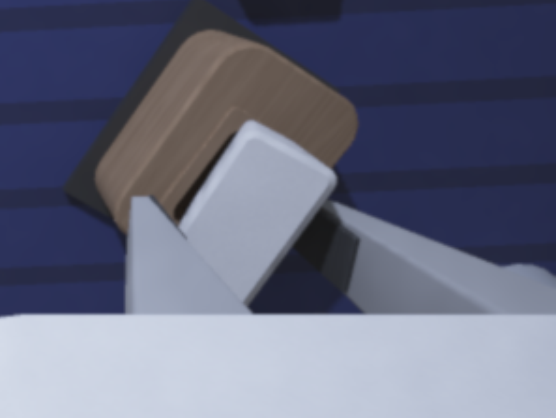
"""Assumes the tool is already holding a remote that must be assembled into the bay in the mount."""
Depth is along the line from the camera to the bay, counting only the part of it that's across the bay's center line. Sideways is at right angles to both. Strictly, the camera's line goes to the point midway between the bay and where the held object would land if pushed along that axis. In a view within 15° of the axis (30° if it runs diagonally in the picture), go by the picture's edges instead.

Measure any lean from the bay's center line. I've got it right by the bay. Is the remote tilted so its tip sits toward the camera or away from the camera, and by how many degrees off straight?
Tip away from the camera, 26.9°
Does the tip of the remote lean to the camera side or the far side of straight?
It leans to the far side, by 26.9°.
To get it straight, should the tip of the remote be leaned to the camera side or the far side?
Lean it 26.9° to the camera side.
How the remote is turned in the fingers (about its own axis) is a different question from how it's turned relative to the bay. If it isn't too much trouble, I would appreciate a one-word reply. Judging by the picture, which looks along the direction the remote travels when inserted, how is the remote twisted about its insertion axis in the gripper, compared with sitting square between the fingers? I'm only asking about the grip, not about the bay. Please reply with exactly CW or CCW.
CW
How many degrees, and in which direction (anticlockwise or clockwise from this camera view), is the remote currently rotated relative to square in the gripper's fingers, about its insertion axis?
29.2°, clockwise
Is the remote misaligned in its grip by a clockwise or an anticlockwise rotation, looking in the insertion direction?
Clockwise
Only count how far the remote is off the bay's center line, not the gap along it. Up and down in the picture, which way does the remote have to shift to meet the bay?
Down
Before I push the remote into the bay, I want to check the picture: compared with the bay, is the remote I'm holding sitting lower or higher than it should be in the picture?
higher
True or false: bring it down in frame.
True
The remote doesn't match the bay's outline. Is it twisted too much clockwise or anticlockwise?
anticlockwise
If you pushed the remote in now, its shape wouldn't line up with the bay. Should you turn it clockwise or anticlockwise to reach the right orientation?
Turn it clockwise.
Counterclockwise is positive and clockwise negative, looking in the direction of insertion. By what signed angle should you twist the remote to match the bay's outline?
-4.2°
